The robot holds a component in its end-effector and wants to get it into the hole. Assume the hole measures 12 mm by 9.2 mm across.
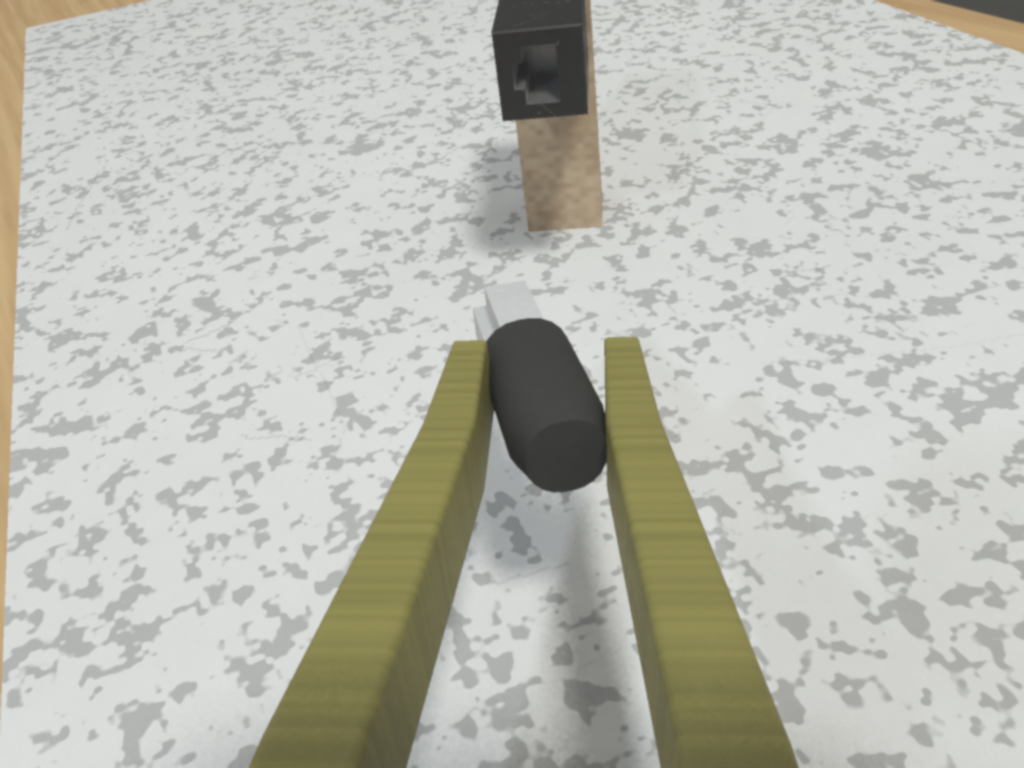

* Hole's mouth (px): (540, 74)
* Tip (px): (507, 315)
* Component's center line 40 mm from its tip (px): (564, 452)
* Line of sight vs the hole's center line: 21°
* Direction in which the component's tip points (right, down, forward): [-0.19, -0.50, 0.85]
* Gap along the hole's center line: 63 mm
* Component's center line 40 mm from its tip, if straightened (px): (486, 494)
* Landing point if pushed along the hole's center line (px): (527, 145)

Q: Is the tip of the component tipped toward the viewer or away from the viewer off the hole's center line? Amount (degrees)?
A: Away, 11°

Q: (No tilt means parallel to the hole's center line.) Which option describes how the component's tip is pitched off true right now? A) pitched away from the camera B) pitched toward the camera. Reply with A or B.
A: A

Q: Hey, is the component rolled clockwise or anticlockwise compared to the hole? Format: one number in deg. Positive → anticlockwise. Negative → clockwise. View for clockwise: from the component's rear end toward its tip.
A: -2

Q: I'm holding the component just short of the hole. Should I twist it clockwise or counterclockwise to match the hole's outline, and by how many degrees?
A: Counterclockwise, 2 degrees.

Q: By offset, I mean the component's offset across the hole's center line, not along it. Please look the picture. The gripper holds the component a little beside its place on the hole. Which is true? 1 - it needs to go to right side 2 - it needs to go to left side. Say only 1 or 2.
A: 1

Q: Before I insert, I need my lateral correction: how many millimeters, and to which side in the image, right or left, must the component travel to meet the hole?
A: 1 mm, right

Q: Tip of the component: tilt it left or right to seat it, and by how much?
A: Right by 13°

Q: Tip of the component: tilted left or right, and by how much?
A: Left by 13°

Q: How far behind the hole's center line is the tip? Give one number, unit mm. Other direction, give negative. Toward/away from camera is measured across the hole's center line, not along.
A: +16

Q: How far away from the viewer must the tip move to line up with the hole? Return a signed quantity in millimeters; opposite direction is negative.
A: -16
